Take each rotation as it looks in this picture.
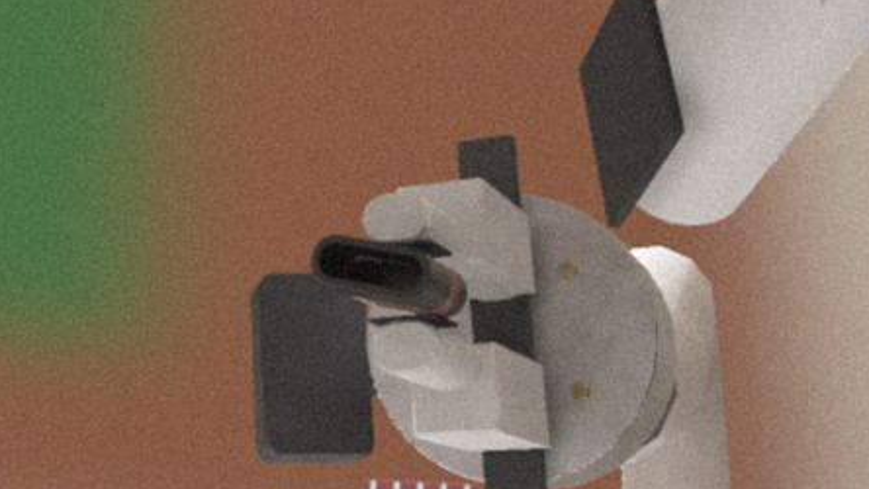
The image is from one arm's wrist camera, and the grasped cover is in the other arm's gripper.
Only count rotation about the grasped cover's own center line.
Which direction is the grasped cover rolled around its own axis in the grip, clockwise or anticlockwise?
clockwise
